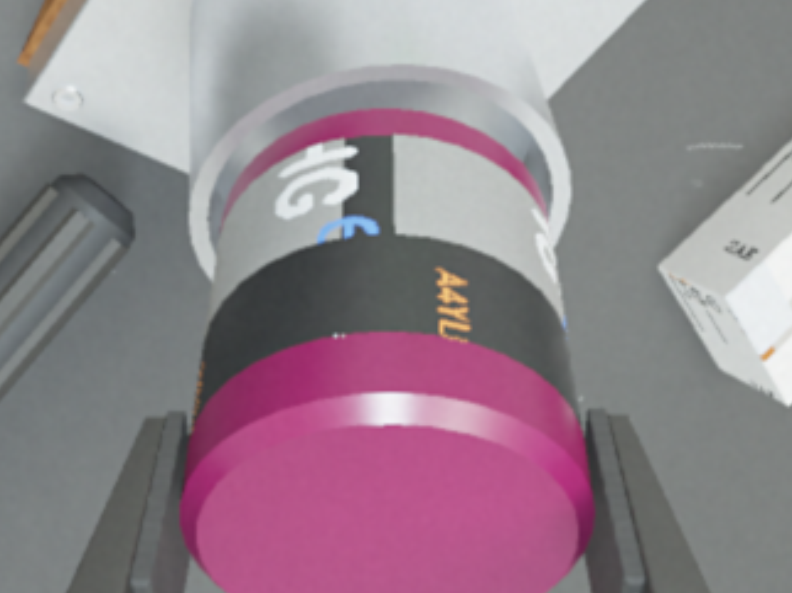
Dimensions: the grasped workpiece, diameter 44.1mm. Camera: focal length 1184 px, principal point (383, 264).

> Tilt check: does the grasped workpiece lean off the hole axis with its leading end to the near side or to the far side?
Far side

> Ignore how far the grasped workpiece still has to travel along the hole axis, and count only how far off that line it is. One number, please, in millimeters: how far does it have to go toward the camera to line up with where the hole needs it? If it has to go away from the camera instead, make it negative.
-1 mm

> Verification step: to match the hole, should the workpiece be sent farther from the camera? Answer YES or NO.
YES

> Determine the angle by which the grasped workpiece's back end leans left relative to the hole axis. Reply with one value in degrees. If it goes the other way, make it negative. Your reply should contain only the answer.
6

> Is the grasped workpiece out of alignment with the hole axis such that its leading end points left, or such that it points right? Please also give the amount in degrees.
Right, 6°

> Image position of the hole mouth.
(382, 219)

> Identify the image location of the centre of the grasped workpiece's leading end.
(385, 232)

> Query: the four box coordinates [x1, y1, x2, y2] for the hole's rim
[208, 80, 552, 331]

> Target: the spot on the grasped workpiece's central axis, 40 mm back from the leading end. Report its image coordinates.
(386, 469)

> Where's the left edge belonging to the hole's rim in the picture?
(211, 246)

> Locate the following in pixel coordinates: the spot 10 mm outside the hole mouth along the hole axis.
(390, 271)

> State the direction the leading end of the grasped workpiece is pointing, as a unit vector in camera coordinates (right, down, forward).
[0.00, -0.68, 0.73]

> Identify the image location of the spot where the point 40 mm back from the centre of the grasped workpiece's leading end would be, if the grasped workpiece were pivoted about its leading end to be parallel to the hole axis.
(425, 480)

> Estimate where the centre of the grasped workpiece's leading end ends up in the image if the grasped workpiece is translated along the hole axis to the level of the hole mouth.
(381, 212)
